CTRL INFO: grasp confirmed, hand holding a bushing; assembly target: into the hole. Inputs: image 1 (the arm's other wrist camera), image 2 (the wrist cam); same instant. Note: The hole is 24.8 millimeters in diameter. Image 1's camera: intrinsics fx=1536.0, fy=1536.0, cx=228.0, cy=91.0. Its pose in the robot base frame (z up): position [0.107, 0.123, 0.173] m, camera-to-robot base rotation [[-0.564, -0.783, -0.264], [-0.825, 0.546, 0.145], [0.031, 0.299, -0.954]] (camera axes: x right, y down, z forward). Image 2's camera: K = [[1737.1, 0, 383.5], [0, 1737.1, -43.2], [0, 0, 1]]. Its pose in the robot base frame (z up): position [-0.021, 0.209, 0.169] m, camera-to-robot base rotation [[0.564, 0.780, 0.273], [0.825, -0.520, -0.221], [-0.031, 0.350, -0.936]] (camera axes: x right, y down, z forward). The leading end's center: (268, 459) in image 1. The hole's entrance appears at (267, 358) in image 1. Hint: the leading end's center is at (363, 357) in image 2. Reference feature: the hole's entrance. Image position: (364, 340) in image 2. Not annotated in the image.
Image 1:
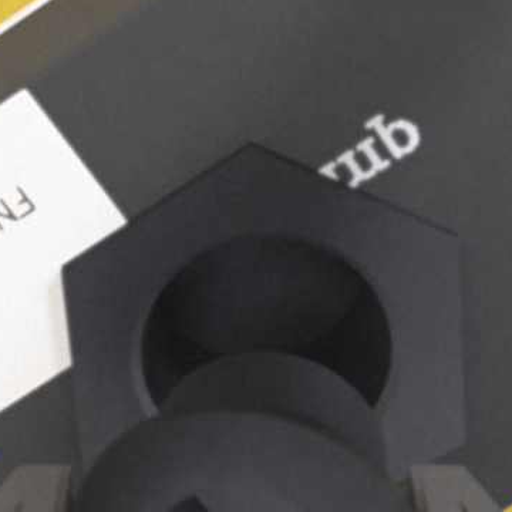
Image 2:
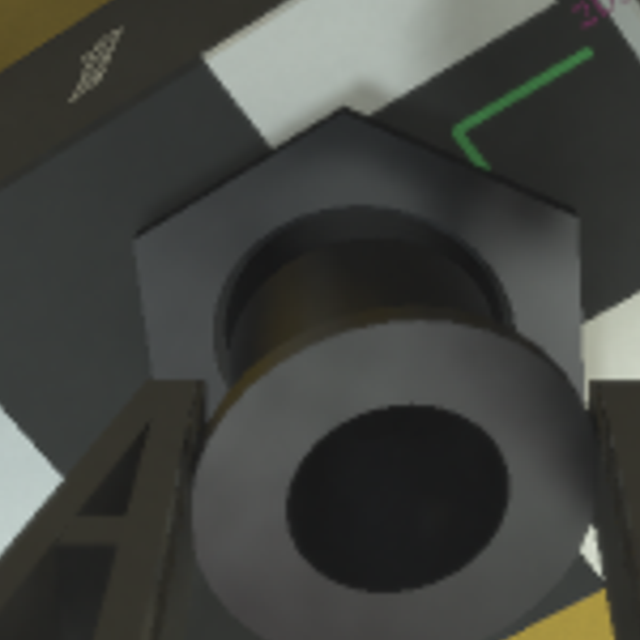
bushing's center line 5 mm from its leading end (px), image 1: (261, 488)
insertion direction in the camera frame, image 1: [-0.03, -0.30, 0.95]
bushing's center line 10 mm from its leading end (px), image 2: (381, 431)
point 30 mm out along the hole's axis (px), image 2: (346, 573)
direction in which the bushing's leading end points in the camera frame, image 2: [-0.15, -0.35, 0.92]
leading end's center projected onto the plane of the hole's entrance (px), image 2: (368, 290)
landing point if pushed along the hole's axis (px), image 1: (263, 404)
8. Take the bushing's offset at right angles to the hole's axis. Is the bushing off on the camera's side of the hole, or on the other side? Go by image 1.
the other side
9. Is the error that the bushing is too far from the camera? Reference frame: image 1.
Yes
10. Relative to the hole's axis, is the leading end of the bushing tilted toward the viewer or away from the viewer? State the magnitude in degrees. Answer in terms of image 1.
away, 1°
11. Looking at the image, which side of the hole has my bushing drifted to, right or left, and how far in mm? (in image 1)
Left, 0.9 mm
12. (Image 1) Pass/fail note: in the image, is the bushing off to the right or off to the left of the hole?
Off to the left
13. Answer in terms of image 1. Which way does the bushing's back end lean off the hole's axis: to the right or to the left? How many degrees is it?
left, 10°
